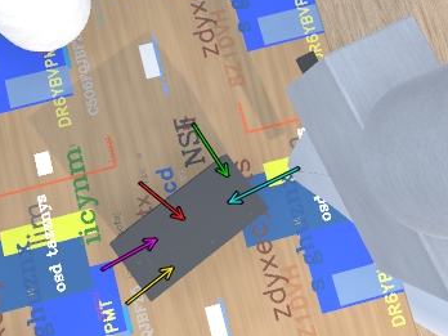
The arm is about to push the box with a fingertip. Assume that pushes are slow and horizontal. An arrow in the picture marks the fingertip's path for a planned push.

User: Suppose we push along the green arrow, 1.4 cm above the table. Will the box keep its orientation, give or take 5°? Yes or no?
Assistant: No
